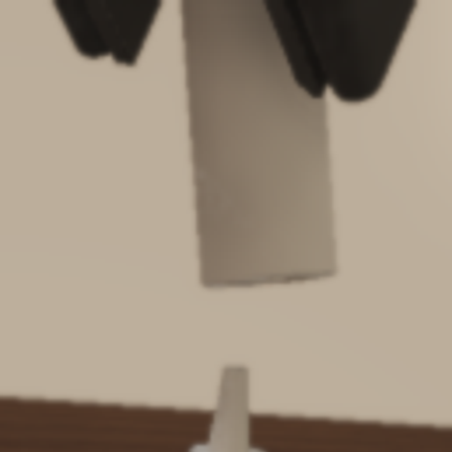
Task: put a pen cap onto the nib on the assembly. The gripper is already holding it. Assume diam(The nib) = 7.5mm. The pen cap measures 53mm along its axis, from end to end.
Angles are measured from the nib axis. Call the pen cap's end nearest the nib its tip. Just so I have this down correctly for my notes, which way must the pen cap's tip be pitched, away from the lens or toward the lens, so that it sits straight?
Away

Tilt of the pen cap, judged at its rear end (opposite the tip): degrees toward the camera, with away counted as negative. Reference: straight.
-12°
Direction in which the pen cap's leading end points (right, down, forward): [0.08, 0.98, 0.16]

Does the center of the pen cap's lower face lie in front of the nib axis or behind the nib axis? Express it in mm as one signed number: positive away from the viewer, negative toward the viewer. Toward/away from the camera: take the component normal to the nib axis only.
-2.5

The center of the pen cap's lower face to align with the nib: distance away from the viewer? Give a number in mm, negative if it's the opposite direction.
2.5
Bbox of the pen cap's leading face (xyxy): [200, 274, 337, 288]
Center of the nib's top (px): (236, 368)
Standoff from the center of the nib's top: 8.2 mm
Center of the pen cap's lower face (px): (269, 281)
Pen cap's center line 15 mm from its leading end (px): (257, 104)
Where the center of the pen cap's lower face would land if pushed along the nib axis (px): (260, 375)
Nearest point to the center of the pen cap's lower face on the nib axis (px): (244, 275)
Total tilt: 15 deg
